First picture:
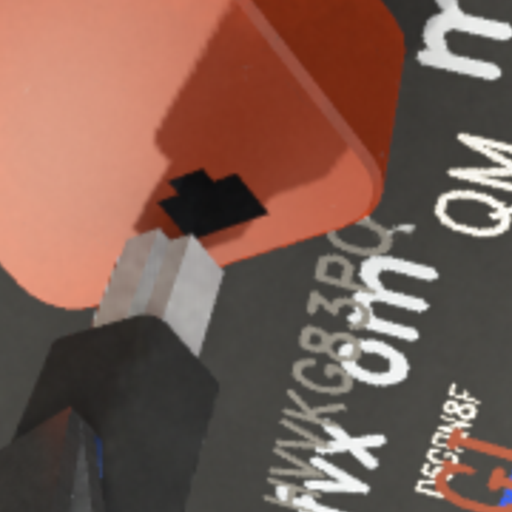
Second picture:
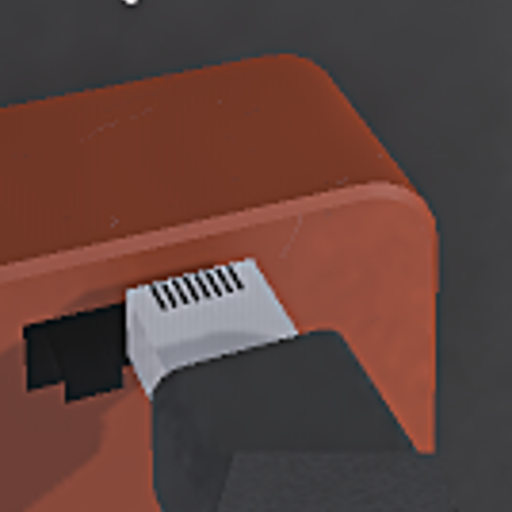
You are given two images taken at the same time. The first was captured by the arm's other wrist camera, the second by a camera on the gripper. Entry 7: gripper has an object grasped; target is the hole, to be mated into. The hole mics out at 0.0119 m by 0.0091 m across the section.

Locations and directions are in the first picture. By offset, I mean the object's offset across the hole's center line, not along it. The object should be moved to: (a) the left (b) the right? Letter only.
b
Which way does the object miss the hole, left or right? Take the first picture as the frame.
left
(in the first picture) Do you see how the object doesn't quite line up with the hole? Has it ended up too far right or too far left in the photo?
It's ended up too far left.
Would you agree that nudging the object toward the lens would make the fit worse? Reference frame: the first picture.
No
